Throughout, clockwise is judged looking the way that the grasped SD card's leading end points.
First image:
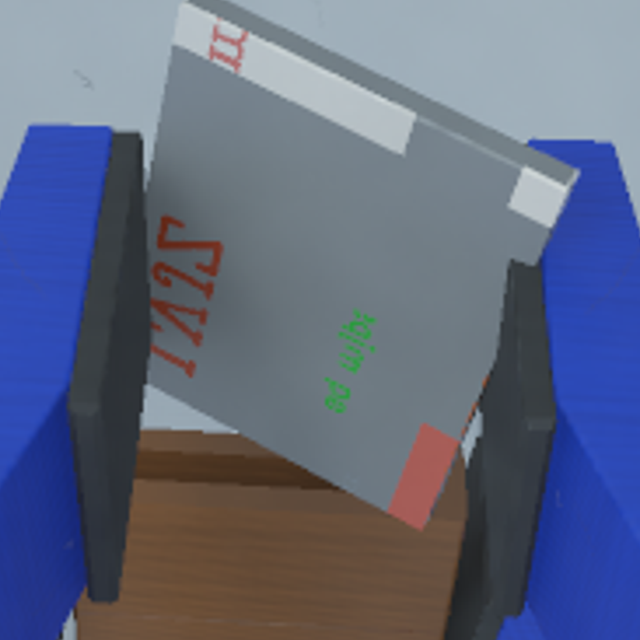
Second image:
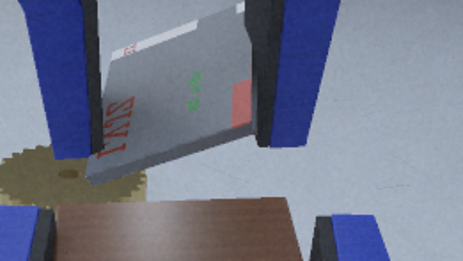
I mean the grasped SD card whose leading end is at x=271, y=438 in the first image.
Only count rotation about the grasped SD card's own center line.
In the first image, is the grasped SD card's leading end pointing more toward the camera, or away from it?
Away
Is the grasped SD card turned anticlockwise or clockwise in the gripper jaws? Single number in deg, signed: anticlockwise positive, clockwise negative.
-25.4
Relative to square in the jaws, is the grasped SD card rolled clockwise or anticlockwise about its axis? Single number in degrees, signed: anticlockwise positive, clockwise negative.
-25.4
